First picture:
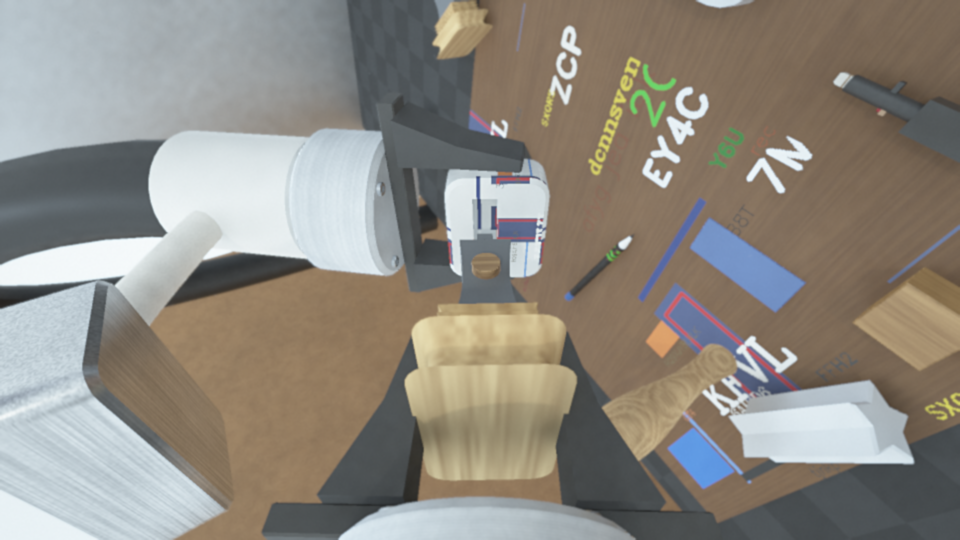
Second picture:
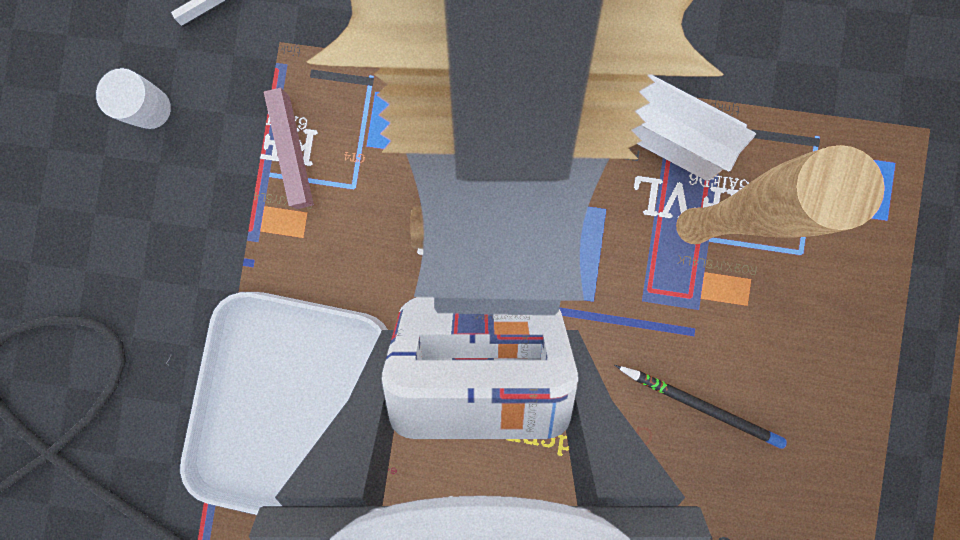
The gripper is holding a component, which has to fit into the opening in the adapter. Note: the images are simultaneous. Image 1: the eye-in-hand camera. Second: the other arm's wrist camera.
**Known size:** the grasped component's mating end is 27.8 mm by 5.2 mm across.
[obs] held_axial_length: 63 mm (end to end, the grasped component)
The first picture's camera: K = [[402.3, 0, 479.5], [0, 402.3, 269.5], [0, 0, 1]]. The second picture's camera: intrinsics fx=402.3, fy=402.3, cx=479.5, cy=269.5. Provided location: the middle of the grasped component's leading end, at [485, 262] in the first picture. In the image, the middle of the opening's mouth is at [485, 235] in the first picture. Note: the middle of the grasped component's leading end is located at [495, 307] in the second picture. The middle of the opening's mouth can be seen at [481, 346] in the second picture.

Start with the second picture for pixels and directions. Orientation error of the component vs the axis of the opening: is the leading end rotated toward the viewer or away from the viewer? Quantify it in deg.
2° toward

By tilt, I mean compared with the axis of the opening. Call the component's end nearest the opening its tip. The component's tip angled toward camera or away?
toward

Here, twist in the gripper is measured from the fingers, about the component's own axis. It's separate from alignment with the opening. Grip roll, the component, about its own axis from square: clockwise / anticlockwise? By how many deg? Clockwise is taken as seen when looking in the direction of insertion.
0°

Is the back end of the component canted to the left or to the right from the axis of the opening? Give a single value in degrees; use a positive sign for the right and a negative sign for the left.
1

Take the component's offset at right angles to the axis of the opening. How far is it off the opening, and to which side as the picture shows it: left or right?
3 mm to the right
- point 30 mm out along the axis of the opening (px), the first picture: [484, 290]
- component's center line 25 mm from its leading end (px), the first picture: [486, 315]
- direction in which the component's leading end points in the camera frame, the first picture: [-0.01, -0.67, 0.74]
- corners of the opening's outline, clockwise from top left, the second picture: [419, 334], [543, 334], [548, 360], [414, 360]
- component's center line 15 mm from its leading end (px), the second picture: [499, 250]
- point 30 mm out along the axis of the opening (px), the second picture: [481, 239]
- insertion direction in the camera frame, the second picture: [0.00, 0.84, 0.54]
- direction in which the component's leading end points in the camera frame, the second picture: [-0.03, 0.86, 0.51]
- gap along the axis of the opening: 12 mm
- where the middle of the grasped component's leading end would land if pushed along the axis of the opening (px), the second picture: [494, 346]
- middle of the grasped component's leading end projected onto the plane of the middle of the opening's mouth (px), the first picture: [485, 242]

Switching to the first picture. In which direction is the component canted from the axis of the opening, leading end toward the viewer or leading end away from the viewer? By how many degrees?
1° toward
